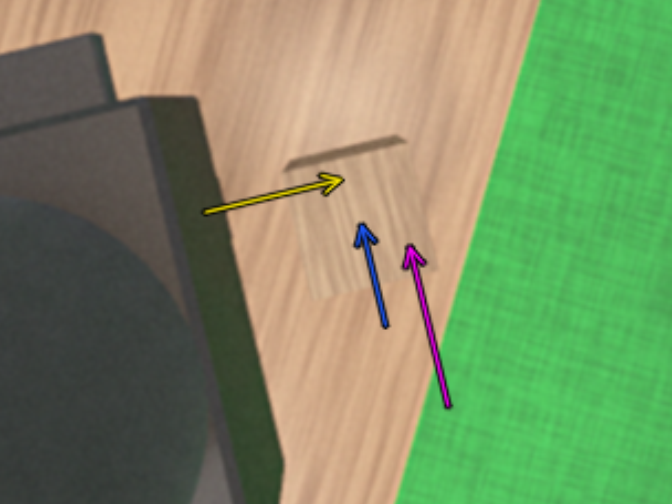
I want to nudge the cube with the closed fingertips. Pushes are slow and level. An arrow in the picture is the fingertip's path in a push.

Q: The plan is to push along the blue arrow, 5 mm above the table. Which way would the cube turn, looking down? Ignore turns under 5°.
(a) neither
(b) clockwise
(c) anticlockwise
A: a
